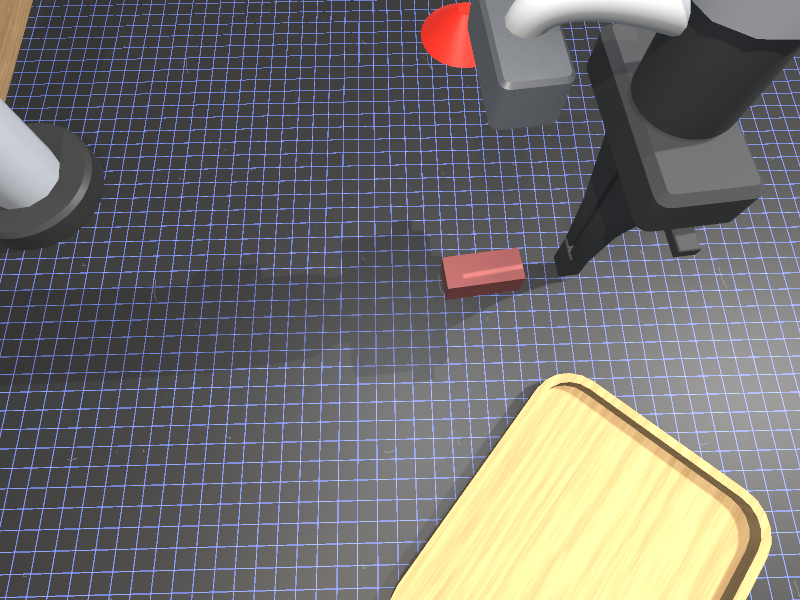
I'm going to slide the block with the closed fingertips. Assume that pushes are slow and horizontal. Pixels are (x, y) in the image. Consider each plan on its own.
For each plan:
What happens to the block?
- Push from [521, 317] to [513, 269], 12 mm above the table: It slides, and turns counterclockwise by about 30° (seen from above).
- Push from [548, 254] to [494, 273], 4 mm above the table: It slides along with almost no turn.
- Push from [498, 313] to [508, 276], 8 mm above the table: It slides, and turns counterclockwise by about 30° (seen from above).
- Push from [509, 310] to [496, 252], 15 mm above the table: It slides, and turns counterclockwise by about 55° (seen from above).
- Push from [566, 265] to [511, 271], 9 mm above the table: It slides along with almost no turn.
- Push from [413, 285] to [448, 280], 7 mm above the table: It slides along with almost no turn.
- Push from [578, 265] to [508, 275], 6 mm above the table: It slides along with almost no turn.
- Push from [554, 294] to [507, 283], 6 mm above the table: It slides along with almost no turn.
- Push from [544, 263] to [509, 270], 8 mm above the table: It slides along with almost no turn.
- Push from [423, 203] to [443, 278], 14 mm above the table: It slides, and turns counterclockwise by about 30° (seen from above).
